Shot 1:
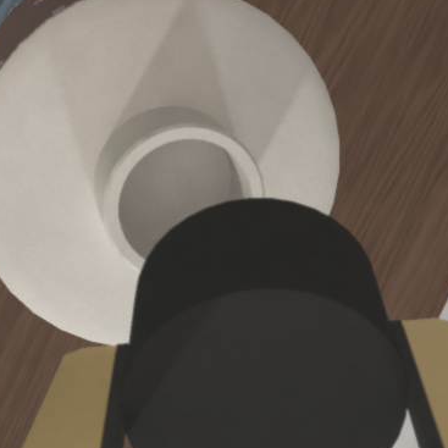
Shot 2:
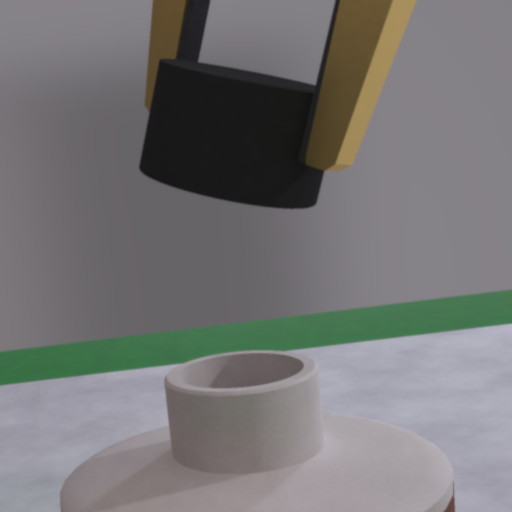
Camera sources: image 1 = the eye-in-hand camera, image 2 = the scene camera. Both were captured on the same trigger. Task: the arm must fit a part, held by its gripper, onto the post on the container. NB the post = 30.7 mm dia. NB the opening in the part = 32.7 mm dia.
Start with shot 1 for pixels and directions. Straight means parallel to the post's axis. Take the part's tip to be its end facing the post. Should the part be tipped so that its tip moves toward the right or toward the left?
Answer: Its tip should move toward the left.
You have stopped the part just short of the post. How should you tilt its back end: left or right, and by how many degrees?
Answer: Right, 13°
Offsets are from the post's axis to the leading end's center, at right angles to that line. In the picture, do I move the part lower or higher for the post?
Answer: Move it higher in the picture.
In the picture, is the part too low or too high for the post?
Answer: It's too low in the picture.
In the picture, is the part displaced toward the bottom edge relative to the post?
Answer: Yes
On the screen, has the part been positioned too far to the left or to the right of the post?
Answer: It has been positioned too far to the right.
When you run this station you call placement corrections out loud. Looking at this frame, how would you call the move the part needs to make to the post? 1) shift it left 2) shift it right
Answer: 1
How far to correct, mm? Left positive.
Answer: 2.5 mm
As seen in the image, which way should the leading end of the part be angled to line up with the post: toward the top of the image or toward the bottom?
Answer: bottom
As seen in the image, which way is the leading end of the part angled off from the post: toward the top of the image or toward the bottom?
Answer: top
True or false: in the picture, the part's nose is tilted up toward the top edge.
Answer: True
